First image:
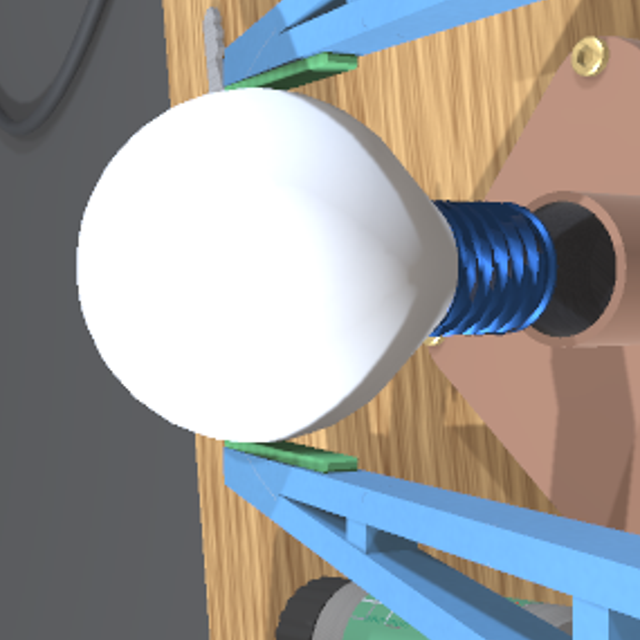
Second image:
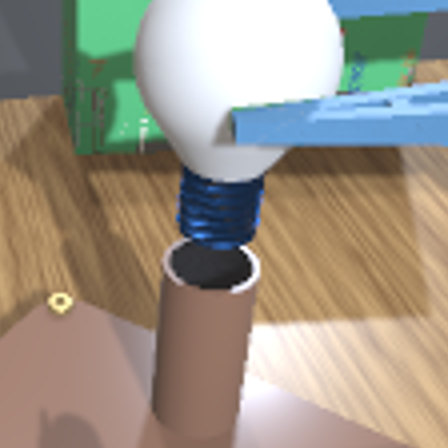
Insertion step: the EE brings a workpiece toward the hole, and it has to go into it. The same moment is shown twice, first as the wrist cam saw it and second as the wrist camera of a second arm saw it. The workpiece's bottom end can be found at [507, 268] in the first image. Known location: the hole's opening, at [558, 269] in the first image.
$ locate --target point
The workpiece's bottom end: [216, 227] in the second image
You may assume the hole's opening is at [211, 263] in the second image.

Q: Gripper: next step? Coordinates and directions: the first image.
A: It's lined up and straight, so slide it straight in.
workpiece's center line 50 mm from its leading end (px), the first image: [168, 264]
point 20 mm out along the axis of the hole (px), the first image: [445, 267]
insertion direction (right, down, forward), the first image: [0.87, 0.00, 0.49]
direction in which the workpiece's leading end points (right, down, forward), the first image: [0.87, 0.00, 0.49]
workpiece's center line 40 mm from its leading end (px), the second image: [237, 54]
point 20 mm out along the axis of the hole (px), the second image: [220, 185]
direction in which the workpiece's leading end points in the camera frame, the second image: [-0.01, 0.83, 0.55]
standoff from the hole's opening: 9.6 mm
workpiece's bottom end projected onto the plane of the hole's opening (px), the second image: [212, 263]
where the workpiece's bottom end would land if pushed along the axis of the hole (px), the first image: [560, 269]
